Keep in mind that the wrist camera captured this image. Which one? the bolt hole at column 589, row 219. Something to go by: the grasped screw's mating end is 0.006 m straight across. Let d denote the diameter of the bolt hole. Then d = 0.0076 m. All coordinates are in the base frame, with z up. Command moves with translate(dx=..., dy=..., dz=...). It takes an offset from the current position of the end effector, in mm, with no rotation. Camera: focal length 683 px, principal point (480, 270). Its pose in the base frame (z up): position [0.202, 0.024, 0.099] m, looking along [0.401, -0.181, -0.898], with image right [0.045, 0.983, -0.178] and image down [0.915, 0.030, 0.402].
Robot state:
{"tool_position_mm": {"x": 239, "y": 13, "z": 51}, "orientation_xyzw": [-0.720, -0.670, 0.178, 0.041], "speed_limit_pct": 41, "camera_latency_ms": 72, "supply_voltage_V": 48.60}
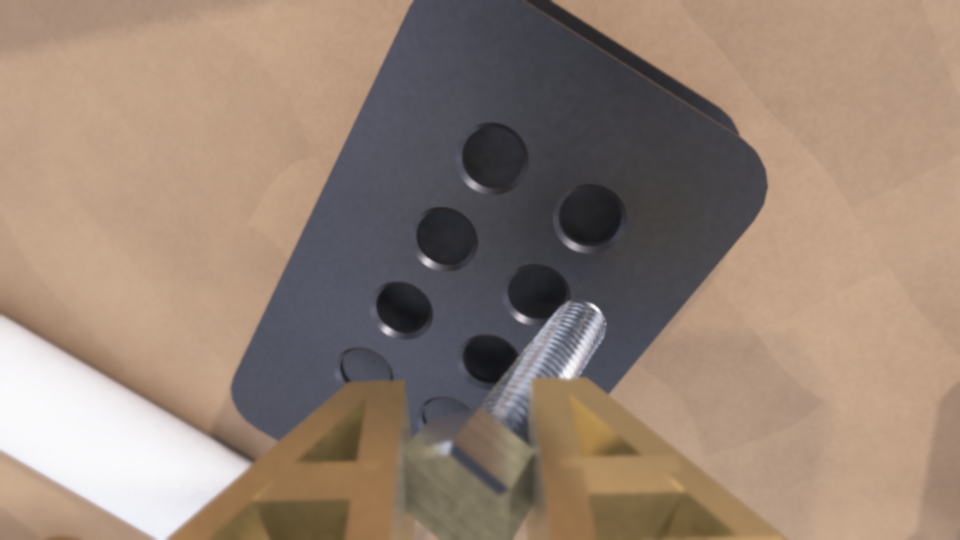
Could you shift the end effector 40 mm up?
translate(dx=0, dy=0, dz=40)
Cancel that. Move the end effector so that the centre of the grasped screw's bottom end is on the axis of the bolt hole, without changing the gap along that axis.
translate(dx=-9, dy=0, dz=0)
